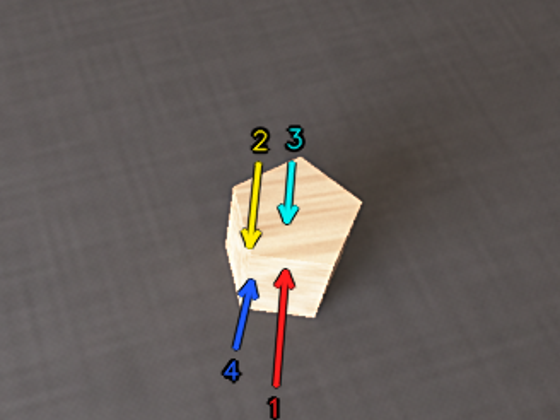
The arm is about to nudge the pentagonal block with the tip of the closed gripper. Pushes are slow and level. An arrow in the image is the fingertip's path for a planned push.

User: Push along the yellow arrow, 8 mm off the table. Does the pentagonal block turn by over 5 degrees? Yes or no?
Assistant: Yes
